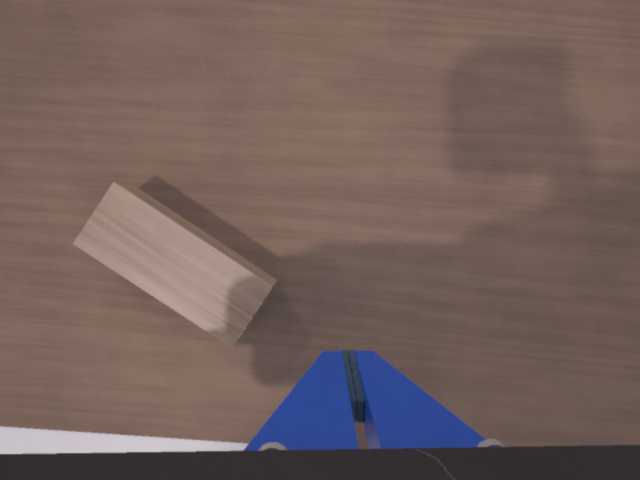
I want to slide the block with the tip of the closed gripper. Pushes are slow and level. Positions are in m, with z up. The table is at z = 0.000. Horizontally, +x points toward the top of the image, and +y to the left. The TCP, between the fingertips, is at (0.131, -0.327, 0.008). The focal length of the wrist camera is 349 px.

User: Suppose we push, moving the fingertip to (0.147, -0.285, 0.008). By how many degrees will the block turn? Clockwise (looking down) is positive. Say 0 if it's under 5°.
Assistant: 14

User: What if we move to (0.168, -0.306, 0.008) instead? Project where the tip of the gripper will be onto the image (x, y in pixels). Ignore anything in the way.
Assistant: (284, 245)
